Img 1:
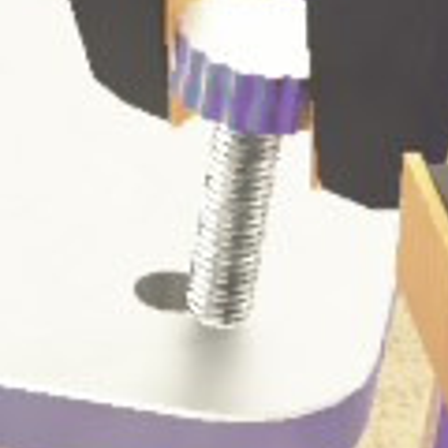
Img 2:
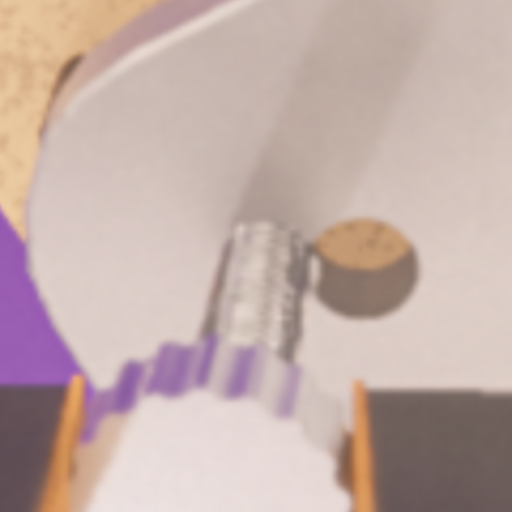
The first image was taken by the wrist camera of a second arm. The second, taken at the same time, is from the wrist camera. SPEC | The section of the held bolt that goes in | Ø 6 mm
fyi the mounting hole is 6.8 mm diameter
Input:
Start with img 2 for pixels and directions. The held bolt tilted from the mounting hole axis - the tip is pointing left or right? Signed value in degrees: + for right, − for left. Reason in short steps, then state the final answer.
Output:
Tip at [268, 264]
20 mm back along its center line: [225, 438]
If it were straight, that would be at [252, 438]
The difference has a component of 26.6 px left
At about 19.38 px/mm, that's 26.6 / 19.38 = 1.4 mm
Its back end leans asin(1.4 / 20) = 4° that way, so its tip points right
Answer: 4
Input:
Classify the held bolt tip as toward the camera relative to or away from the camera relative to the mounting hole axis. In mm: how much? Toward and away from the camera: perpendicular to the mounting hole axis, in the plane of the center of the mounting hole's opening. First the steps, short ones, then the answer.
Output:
Img 2: tip at [268, 264], mounting hole at [362, 270]
Img 1: tip at [218, 309], mounting hole at [172, 291]
Let g be the gap along the axis, d the offset away from img 2's camera, and s the offset to the right in img 2
s ≈ -5.6 mm
In img 2 it looks -0.2 mm out along the axis: 0.45 g + 0.89 d + 0.04 s = -0.2
In img 1 it looks -1.2 mm out along the axis: 0.85 g + 0.41 d + 0.33 s = -1.2
Solving: g = 1.0 mm, d = -0.5 mm
Answer: toward, 0.5 mm
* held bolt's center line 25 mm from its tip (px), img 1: [261, 59]
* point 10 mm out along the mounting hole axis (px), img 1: [181, 192]
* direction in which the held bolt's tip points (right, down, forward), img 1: [-0.07, 0.84, 0.54]
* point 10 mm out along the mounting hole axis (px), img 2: [361, 351]
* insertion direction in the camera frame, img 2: [0.03, -0.49, 0.87]
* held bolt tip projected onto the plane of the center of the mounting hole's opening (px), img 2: [269, 257]
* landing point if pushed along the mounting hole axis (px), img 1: [217, 319]
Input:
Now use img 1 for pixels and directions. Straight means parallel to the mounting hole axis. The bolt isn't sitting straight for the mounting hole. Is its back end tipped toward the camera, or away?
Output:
Toward
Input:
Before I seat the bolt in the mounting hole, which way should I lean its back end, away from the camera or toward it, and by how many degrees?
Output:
Away from the camera, by 2 degrees.
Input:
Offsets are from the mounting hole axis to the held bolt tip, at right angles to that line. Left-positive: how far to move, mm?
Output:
4.0 mm
